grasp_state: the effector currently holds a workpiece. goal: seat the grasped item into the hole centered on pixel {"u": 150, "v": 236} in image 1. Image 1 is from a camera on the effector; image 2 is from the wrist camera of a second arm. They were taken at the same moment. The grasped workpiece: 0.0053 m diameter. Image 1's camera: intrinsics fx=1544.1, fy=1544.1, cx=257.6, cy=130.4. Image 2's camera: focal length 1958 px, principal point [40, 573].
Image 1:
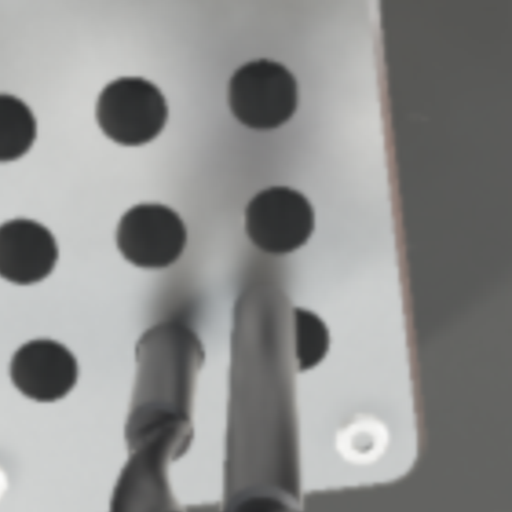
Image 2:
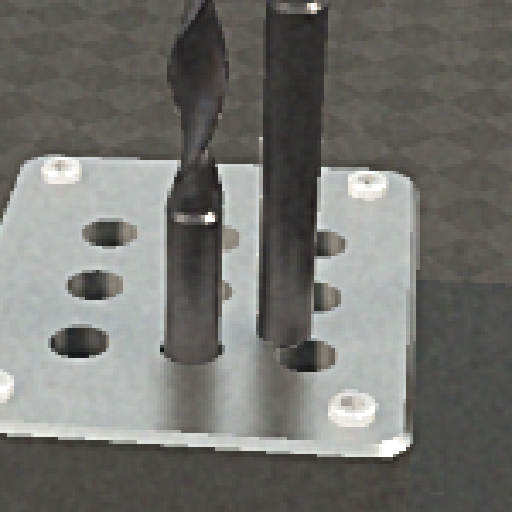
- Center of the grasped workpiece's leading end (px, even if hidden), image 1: [263, 311]
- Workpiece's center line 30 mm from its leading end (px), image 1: [262, 495]
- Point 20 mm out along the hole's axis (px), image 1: [131, 328]
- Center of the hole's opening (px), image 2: [203, 291]
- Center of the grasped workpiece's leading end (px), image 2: [283, 335]
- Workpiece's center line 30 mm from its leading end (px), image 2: [295, 37]
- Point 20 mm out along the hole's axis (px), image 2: [207, 101]
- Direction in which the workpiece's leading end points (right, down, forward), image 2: [0.05, 0.77, 0.64]
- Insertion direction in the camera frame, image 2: [0.03, 0.78, 0.62]
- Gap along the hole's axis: 0 mm
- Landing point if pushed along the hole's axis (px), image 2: [283, 337]
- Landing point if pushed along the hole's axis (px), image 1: [263, 310]
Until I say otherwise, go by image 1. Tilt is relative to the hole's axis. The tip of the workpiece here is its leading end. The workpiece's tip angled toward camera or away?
toward
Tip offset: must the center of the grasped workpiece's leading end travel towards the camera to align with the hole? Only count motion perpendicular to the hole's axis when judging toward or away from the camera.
Yes
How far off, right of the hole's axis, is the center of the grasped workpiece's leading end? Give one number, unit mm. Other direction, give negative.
+10
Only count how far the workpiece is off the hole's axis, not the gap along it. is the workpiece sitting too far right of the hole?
yes
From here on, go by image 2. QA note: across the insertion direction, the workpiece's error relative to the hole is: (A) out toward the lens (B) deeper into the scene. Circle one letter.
A
